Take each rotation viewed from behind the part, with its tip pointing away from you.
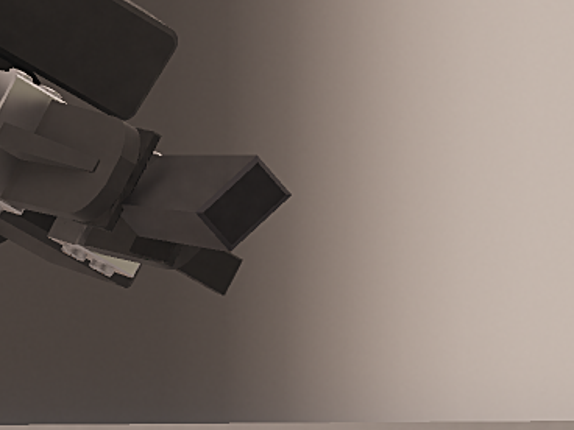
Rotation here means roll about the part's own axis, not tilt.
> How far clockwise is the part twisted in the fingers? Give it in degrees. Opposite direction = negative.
-19.4
